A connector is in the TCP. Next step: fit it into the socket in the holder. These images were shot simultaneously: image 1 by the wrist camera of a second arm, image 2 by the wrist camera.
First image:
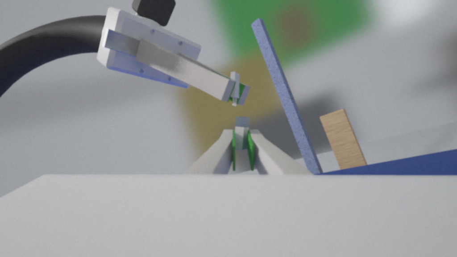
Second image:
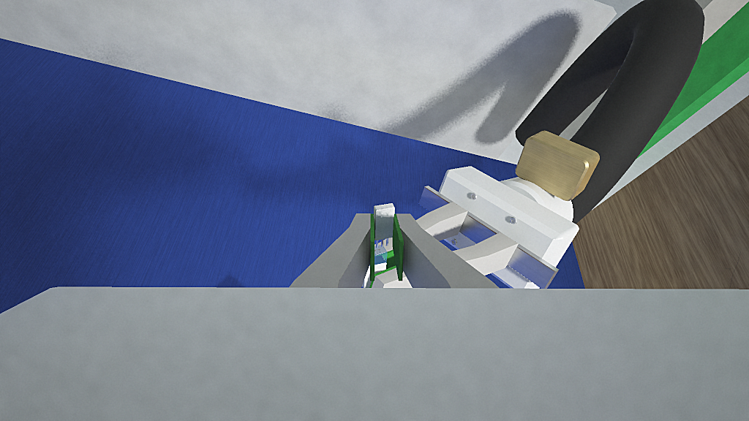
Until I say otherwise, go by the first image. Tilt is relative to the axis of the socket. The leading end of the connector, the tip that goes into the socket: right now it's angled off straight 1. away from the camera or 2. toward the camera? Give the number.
2

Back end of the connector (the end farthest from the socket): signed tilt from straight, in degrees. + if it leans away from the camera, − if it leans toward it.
4°

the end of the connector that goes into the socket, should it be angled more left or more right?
left

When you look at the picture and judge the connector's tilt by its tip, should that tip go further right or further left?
The tip should go further left.

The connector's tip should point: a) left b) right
a

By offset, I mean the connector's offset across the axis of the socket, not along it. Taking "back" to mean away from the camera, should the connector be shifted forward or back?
forward

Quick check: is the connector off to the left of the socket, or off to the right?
It's off to the left.

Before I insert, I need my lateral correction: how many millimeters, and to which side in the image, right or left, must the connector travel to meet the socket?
7 mm, right
